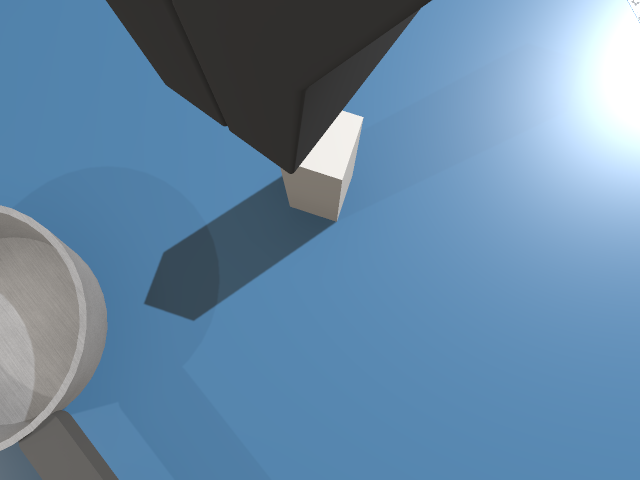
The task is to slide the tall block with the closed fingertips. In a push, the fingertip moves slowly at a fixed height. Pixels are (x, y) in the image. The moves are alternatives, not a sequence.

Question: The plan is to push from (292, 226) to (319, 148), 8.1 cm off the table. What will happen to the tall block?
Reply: It starts to tip over.

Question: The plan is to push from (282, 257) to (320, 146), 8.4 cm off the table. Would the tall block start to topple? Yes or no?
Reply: Yes
